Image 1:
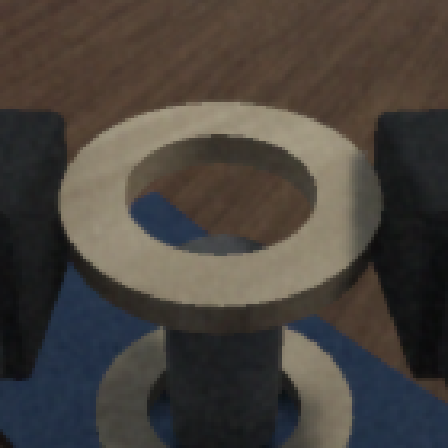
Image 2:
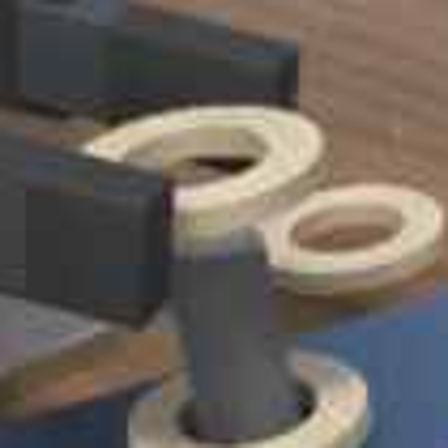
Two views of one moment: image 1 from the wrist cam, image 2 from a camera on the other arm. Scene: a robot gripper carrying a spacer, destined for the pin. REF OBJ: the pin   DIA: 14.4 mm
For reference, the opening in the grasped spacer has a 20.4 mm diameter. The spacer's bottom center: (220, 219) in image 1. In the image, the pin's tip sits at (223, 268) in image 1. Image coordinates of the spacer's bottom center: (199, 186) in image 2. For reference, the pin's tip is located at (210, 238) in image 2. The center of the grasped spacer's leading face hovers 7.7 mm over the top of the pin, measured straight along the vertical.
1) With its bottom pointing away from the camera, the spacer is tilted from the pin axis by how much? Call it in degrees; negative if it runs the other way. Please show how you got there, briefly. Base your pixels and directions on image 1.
If it were straight, the spacer would be seen about 48° from end-on
It's seen about 48° from end-on
Its back end leans 48 - 48 = 0°
Final answer: 0

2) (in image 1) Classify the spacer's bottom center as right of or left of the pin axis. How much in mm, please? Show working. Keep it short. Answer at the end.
Bottom at (220, 219), pin at (223, 268)
Gap along the axis ≈ 7.7 mm
Pushed straight on, it lands at (220, 268)
Its miss has a component of 2.7 px left
Scale that way ≈ 8.83 px/mm
Offset = 2.7 / 8.83 = 0.3 mm
Final answer: left, 0.3 mm
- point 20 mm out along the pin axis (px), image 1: (223, 130)
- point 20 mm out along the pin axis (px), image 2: (180, 102)
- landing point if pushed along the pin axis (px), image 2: (211, 237)
